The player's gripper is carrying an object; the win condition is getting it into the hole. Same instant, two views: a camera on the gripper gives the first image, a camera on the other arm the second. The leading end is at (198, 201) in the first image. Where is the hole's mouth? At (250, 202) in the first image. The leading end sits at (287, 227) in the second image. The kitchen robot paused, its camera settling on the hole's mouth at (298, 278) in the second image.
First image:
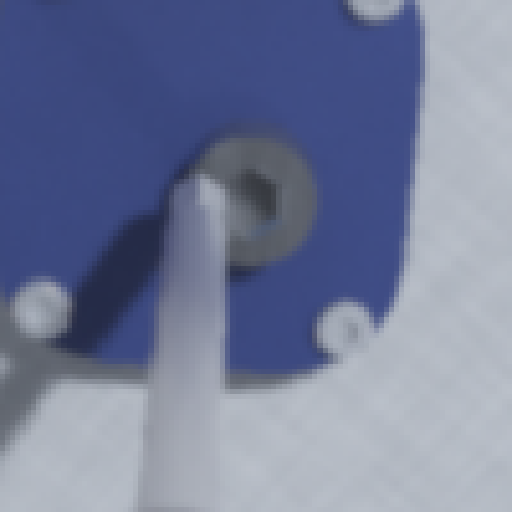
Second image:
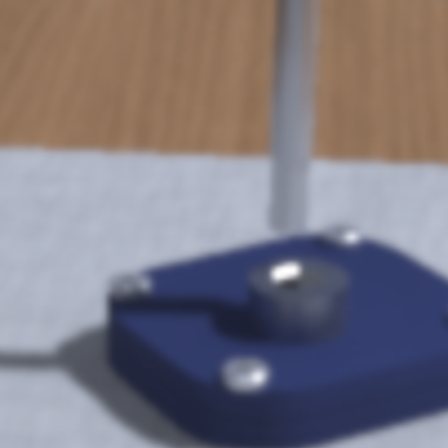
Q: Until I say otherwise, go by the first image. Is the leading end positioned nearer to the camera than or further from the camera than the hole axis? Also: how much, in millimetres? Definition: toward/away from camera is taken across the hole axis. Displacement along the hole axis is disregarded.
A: Nearer, 1.4 mm
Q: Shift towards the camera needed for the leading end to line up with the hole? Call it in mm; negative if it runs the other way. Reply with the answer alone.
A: -1.4
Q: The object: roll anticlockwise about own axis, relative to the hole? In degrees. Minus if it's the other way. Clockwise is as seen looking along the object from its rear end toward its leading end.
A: 0.0
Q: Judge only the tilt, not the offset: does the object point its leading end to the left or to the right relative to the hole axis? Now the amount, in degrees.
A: 0.0 degrees
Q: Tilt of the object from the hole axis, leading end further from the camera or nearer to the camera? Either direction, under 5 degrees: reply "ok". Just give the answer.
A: ok
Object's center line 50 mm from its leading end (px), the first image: (185, 394)
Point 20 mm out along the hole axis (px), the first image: (250, 266)
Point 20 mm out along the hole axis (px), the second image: (306, 131)
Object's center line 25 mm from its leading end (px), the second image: (295, 40)
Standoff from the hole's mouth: 5.1 mm
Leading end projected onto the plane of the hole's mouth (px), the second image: (285, 262)
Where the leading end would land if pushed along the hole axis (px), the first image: (199, 186)
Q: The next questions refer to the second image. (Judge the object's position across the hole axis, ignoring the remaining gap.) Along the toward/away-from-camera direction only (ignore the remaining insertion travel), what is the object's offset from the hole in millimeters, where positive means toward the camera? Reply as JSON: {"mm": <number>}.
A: {"mm": -4.7}
